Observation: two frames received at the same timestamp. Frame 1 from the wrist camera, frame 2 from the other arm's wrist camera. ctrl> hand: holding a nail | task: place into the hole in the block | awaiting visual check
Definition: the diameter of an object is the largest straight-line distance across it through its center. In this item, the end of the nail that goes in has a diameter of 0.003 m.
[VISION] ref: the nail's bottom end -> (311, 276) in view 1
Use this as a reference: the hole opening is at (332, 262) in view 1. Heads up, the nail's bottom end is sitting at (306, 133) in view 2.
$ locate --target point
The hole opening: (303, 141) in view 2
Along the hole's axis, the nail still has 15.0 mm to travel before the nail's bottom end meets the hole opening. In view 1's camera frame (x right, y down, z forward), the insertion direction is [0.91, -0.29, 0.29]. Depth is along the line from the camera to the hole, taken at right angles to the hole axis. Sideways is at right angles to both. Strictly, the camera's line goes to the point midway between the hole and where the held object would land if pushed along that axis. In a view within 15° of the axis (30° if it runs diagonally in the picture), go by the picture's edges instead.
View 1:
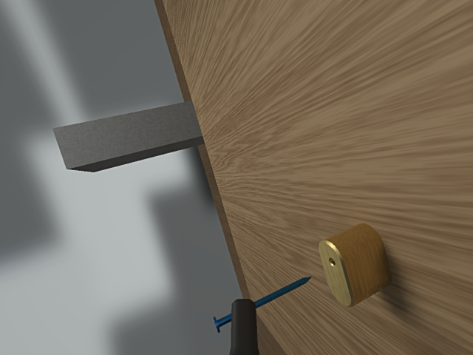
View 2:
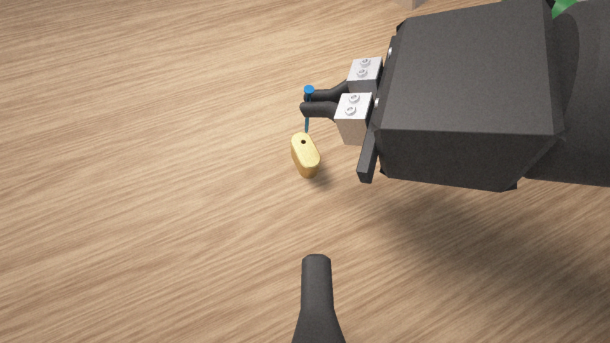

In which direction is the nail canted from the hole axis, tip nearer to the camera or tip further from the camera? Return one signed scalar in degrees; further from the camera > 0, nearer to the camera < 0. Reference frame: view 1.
0.0
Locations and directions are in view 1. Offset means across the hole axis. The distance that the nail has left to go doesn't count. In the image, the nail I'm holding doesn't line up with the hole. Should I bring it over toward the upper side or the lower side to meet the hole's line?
upper
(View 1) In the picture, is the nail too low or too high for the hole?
It's too low in the picture.
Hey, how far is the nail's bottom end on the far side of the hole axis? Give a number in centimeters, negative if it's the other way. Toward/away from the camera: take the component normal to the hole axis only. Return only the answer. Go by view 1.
-0.06
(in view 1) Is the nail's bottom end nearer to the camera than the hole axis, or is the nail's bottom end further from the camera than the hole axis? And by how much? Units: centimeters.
nearer, 0.06 cm
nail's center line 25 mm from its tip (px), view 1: (268, 298)
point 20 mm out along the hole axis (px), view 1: (300, 277)
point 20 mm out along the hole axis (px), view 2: (304, 129)
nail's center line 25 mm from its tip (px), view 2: (307, 115)
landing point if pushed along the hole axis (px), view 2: (305, 142)
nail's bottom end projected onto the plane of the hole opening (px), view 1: (334, 265)
